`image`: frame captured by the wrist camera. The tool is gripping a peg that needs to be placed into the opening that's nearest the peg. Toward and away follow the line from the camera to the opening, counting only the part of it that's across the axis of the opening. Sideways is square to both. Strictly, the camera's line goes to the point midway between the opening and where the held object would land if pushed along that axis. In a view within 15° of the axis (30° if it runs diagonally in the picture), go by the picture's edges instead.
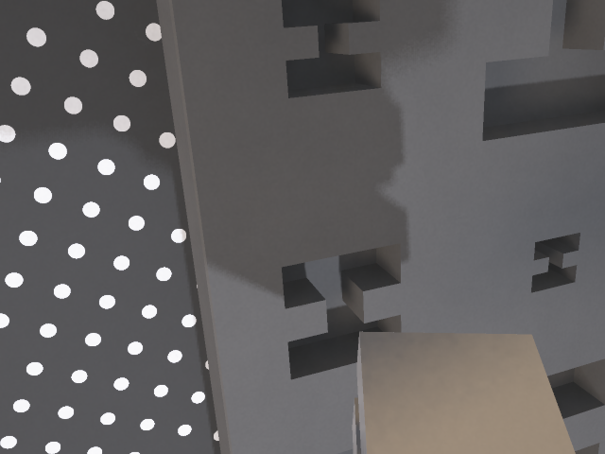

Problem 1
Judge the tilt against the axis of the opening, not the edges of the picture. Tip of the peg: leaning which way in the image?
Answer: Right

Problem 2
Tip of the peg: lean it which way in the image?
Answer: Left

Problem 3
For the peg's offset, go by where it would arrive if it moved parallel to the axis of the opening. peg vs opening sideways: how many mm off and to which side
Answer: 3 mm, right

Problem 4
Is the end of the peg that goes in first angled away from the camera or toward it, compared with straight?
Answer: toward

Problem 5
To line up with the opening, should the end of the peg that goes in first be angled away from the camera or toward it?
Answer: away

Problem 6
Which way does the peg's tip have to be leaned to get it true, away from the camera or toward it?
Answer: Away
